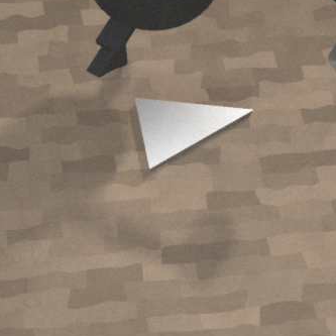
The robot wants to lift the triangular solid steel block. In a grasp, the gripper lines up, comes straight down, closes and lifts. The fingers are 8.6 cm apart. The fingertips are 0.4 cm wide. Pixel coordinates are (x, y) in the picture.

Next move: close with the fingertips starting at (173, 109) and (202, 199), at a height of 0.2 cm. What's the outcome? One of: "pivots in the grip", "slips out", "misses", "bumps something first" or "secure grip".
bumps something first
